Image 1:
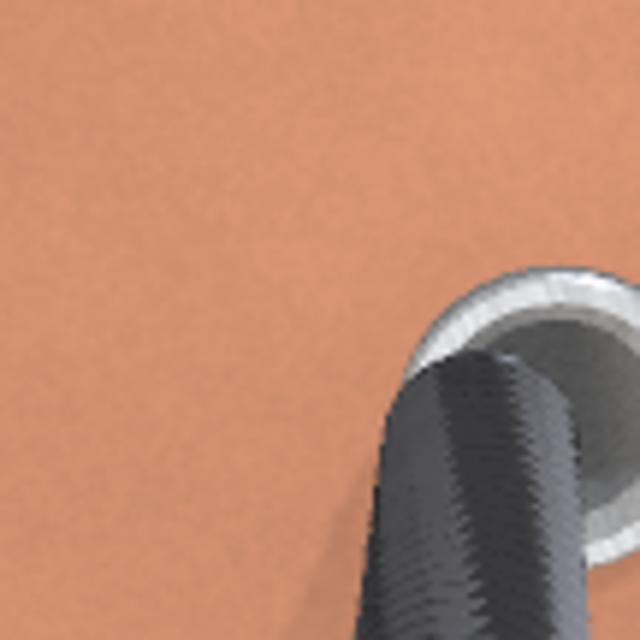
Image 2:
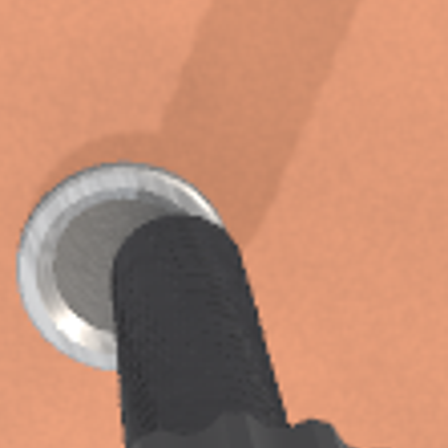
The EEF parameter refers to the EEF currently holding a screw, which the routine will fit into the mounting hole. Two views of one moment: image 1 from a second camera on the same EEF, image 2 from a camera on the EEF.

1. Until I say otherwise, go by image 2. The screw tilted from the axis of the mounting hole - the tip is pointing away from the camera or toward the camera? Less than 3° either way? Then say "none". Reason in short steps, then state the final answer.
If it were straight, the screw would be seen about 21° from end-on
It's seen about 21° from end-on
Its rear end leans 21 - 21 = 0°
Answer: none
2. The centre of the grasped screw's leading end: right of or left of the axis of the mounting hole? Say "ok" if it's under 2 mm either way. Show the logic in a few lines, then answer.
Tip at [177, 276], mounting hole at [124, 272]
Gap along the axis ≈ 1.4 mm
Pushed straight in, it lands at [177, 270]
Its miss has a component of 52.6 px right
Scale that way ≈ 11.44 px/mm
Offset = 52.6 / 11.44 = 4.6 mm
Answer: right
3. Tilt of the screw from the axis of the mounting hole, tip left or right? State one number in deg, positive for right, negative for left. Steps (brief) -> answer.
Tip at [177, 276]
30 mm back along its center line: [203, 420]
If it were straight, that would be at [177, 425]
The difference has a component of 25.6 px right
At about 13.72 px/mm, that's 25.6 / 13.72 = 1.9 mm
Its rear end leans asin(1.9 / 30) = 4° that way, so its tip points left
Answer: -4
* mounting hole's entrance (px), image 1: [557, 428]
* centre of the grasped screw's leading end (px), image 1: [481, 440]
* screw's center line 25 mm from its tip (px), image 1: [472, 614]
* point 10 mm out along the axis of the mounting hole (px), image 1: [569, 488]
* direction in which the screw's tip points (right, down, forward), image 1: [0.02, -0.31, 0.95]
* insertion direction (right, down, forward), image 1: [-0.04, -0.30, 0.95]
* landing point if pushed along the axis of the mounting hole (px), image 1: [480, 431]
